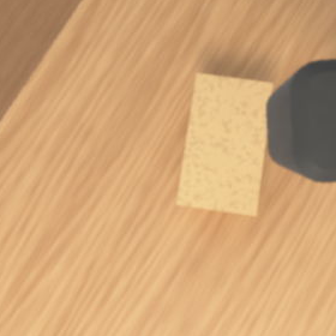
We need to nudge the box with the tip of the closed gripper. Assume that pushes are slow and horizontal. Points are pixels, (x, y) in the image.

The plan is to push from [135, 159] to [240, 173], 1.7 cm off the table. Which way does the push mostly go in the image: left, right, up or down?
right

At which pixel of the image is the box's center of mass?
[225, 145]

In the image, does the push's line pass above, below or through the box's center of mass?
Below it

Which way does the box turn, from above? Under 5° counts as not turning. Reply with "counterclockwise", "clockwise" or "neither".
counterclockwise
